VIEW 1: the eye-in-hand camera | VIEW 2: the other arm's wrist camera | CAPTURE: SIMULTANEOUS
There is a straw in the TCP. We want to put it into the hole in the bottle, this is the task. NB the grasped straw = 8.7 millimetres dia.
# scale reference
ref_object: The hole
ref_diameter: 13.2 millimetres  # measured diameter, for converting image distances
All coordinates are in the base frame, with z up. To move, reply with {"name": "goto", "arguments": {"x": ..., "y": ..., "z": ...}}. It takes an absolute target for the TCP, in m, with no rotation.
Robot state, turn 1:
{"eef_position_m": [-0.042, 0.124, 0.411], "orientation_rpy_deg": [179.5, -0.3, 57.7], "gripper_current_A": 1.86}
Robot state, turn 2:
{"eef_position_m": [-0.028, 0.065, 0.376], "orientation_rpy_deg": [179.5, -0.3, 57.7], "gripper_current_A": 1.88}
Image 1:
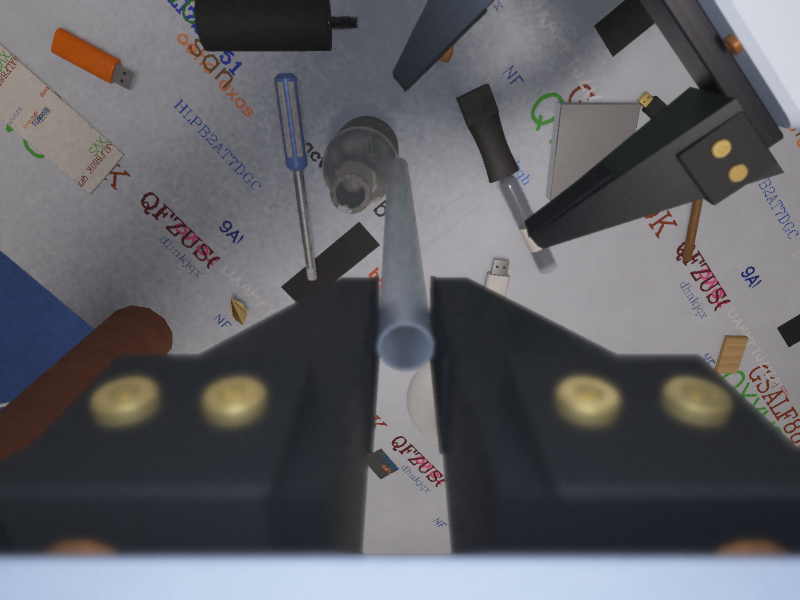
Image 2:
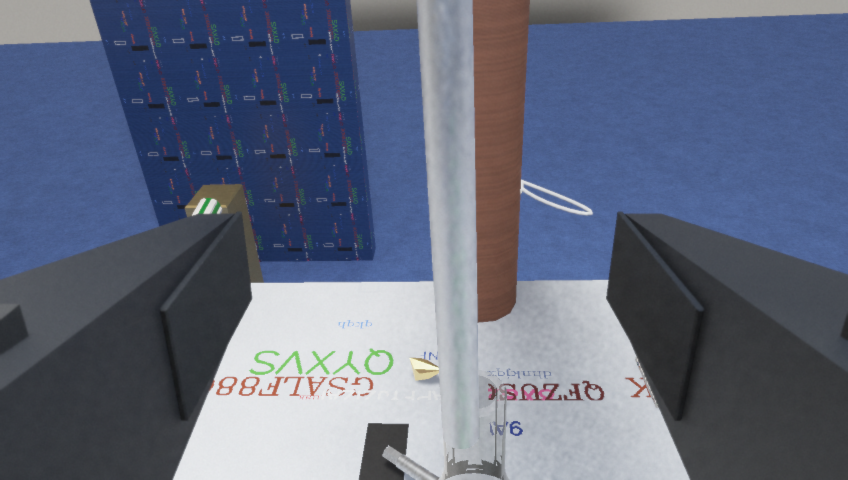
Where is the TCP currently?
[-0.028, 0.065, 0.376]
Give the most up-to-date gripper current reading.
1.88 A
